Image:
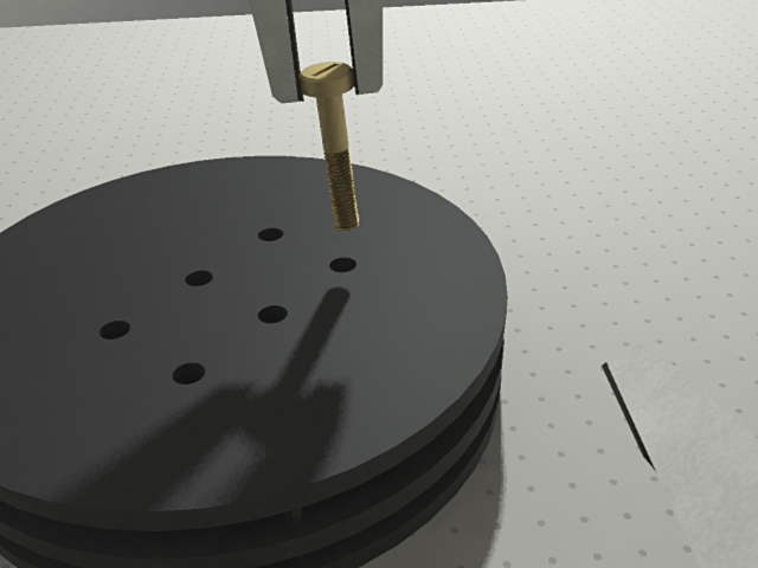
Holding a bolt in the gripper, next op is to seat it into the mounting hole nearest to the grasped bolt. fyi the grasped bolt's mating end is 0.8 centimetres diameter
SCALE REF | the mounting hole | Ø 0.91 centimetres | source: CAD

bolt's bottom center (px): (346, 225)
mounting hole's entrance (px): (343, 264)
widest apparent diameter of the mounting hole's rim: 28 px
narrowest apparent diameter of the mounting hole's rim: 15 px
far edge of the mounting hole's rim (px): (342, 257)
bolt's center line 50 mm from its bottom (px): (325, 71)
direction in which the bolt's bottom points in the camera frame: [0.10, 0.82, 0.56]
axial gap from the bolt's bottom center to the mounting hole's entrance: 16 mm
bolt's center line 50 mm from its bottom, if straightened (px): (337, 71)
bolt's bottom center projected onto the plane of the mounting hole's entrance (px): (349, 266)

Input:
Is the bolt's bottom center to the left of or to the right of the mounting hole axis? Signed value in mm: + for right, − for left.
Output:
2

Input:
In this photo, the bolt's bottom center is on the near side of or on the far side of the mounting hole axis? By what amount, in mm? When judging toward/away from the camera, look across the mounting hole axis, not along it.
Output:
near side, 1 mm

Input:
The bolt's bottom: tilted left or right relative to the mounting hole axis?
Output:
right

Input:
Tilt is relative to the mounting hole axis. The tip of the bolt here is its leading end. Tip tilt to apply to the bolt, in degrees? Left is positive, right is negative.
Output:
+4°
